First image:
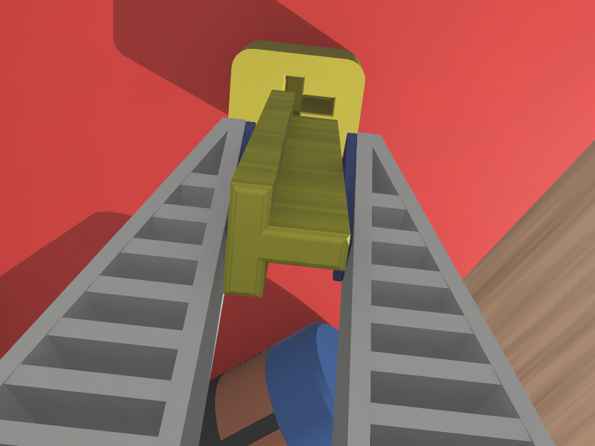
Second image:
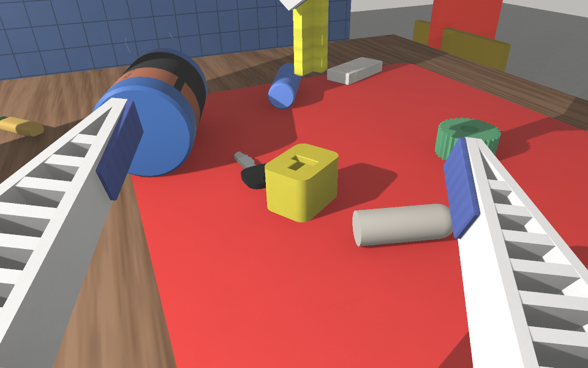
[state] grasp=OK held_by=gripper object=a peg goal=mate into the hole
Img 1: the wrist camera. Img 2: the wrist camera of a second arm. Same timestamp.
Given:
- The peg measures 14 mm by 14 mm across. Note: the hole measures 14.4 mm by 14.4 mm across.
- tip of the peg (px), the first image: [302, 126]
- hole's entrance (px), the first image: [308, 104]
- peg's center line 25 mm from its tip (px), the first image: [298, 158]
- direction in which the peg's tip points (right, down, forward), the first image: [0.04, -0.36, 0.93]
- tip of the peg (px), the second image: [306, 72]
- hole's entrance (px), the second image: [299, 163]
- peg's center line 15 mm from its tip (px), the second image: [306, 39]
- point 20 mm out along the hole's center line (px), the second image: [299, 129]
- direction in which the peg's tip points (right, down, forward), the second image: [0.02, 0.86, 0.52]
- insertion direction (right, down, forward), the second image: [0.02, 0.86, 0.52]
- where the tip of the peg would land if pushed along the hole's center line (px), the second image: [307, 165]
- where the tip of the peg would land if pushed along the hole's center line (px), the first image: [307, 87]

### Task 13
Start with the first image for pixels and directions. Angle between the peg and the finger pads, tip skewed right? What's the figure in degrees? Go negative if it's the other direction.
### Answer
0.0

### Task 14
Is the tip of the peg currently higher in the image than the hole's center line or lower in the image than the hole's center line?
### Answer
higher

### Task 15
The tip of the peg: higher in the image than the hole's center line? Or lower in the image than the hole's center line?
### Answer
higher

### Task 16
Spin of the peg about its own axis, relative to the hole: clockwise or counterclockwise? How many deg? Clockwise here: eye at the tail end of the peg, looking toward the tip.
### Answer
0.0°

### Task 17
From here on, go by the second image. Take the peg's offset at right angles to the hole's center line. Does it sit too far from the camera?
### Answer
No.

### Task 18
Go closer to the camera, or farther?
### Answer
Farther.
